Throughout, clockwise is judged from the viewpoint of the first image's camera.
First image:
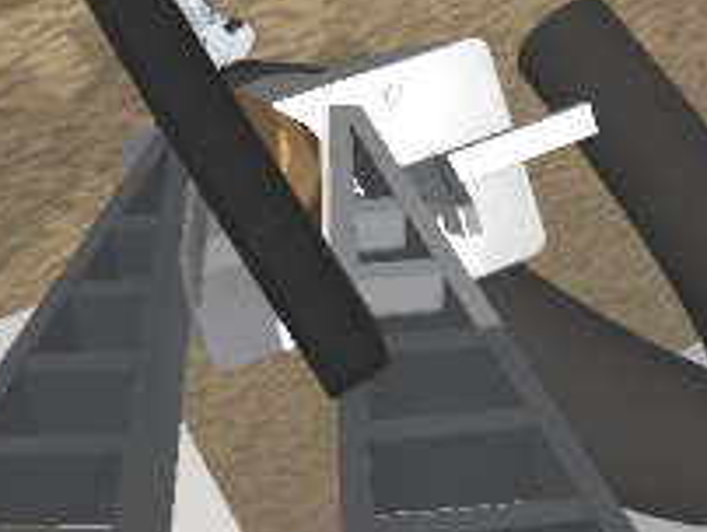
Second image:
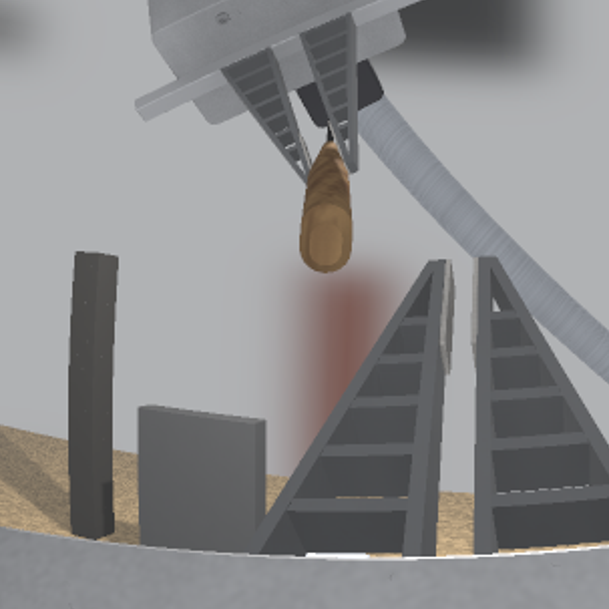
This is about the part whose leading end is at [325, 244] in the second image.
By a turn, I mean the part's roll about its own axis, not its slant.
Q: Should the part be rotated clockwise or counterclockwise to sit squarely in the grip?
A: Clockwise
